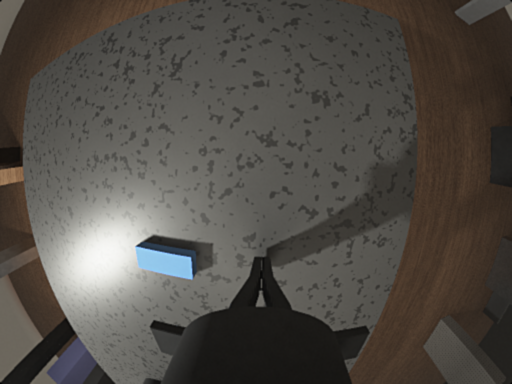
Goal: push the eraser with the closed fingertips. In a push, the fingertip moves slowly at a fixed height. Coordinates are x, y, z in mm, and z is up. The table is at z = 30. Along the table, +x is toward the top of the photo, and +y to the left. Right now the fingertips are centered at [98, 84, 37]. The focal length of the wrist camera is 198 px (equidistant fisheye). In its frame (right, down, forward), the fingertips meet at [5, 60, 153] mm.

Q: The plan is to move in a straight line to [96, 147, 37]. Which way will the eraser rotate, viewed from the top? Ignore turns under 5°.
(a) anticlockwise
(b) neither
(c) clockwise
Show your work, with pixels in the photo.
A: The push goes from [261, 266] to [188, 263].
In the photo, it goes mostly left.
The center of mass is at [165, 260].
The push's line passes through the center of mass.
Pushing left, through the center of mass, slides it with almost no turn.
Answer: b

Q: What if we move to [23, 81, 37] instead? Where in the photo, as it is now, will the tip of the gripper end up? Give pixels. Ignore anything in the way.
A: [263, 326]

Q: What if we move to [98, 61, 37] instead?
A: [289, 266]
